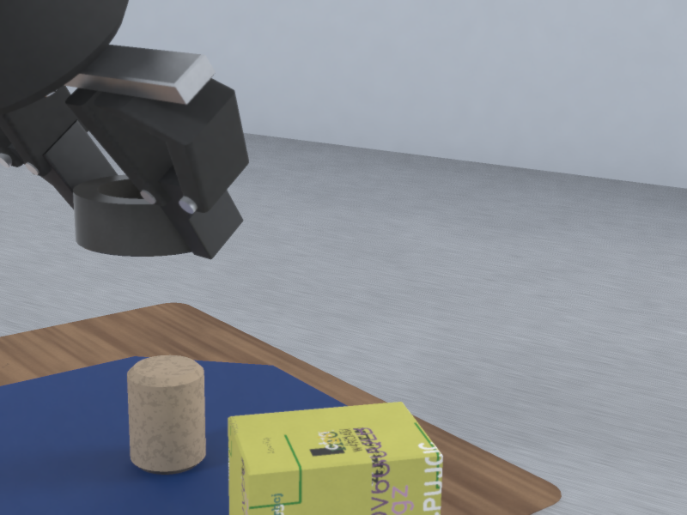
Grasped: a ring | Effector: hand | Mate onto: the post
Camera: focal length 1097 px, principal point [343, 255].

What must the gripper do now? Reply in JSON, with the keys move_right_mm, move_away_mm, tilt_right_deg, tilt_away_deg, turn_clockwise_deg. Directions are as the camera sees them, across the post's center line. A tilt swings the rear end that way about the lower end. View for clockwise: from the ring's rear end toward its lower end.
{"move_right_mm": 3.1, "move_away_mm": 2.3, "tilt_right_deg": 0, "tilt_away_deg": 0, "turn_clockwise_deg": 0}
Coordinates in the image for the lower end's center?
[150, 237]
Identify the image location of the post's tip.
[165, 366]
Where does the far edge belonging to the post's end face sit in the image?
[165, 355]
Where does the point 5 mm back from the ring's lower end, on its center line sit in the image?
[150, 220]
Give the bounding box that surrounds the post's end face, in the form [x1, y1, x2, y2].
[133, 355, 197, 378]
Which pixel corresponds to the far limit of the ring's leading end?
[150, 220]
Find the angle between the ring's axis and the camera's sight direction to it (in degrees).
75°
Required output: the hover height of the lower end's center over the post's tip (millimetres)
40.8 mm
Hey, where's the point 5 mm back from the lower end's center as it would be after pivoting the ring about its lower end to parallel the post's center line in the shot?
[150, 220]
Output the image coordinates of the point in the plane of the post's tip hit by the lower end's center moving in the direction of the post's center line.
[155, 369]
